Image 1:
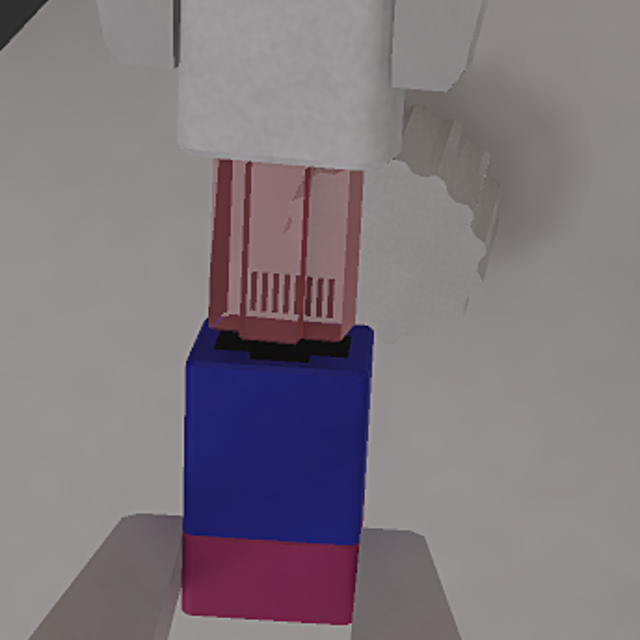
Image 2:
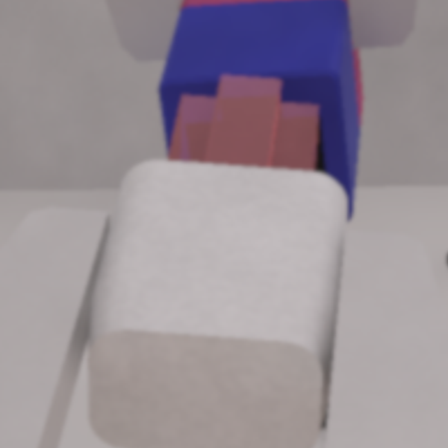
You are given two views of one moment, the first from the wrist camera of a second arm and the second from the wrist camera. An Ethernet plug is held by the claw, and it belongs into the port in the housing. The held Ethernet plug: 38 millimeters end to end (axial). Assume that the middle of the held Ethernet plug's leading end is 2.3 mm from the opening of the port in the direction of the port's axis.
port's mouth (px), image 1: (283, 342)
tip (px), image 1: (282, 327)
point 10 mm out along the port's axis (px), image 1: (287, 232)
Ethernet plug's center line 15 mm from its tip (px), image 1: (290, 154)
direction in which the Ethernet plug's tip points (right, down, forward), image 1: [-0.06, 0.94, 0.33]
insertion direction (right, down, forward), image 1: [-0.06, 0.93, 0.37]
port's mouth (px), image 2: (256, 154)
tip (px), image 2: (249, 132)
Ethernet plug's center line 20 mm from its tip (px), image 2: (227, 257)
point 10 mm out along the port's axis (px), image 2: (246, 209)
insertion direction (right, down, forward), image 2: [0.05, -0.49, 0.87]
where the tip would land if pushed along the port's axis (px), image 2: (251, 120)
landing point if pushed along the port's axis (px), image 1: (281, 353)

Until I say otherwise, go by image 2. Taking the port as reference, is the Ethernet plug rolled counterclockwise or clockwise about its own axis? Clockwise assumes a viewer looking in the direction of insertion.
clockwise

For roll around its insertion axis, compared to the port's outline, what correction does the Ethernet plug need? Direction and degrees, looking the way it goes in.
Counterclockwise 9°

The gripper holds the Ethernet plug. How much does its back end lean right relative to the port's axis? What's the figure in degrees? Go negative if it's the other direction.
0

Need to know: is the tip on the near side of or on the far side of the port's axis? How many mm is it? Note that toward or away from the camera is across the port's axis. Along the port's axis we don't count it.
3 mm to the near side

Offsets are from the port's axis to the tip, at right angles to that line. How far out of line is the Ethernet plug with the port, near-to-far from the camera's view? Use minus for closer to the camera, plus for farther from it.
-3 mm

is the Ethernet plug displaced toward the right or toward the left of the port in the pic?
toward the left

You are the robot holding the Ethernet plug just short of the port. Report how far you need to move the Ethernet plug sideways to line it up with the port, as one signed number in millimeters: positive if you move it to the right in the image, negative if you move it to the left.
+1 mm

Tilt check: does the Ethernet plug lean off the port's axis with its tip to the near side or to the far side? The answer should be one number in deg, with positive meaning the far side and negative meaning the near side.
-2

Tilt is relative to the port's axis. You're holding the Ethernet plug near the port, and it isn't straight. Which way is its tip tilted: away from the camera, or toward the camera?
toward

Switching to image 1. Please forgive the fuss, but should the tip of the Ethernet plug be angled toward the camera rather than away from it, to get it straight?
No

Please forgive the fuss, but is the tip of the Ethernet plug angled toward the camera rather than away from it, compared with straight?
Yes
